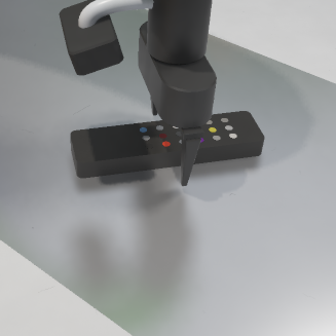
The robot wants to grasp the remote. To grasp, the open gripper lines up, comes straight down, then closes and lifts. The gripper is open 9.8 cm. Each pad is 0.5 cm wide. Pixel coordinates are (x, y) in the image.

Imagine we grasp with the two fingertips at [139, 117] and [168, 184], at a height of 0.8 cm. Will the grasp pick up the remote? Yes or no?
Yes
